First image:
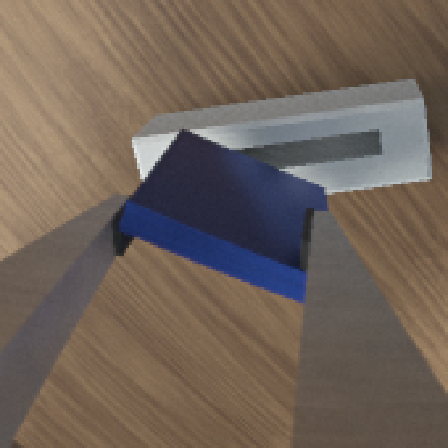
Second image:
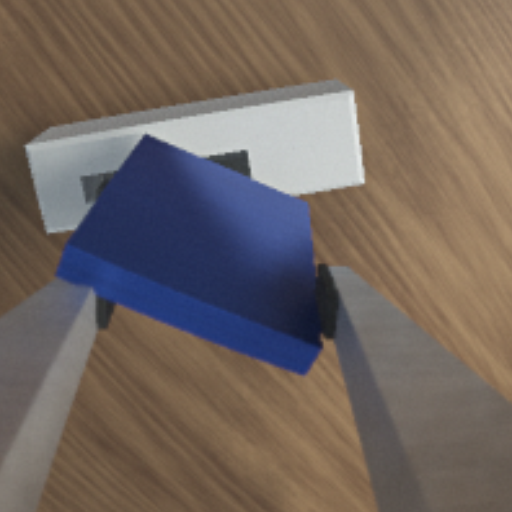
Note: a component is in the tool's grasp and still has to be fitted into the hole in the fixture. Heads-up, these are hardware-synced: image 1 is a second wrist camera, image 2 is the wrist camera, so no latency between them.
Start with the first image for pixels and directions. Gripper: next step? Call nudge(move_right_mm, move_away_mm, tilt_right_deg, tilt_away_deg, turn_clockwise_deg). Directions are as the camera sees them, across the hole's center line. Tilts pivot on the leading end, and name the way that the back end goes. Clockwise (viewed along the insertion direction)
nudge(13.9, -5.9, -3, 6, -33)
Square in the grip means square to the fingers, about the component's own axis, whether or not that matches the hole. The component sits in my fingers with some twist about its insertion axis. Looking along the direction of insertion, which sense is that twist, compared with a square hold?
Clockwise
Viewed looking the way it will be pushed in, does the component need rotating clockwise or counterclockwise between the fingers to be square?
counterclockwise
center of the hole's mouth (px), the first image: (304, 152)
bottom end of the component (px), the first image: (249, 168)
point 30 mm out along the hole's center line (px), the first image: (298, 193)
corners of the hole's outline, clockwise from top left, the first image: (227, 150), (379, 129), (383, 154), (232, 174)
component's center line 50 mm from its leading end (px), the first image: (234, 237)
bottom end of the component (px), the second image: (222, 179)
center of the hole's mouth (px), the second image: (164, 177)
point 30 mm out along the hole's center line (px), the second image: (150, 215)
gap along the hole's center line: 8.5 mm
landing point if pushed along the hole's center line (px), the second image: (222, 170)
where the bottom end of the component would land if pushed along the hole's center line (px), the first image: (253, 158)
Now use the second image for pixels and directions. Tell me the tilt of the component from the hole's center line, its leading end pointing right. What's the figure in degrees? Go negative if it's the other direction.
3
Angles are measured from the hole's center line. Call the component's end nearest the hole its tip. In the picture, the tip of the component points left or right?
right
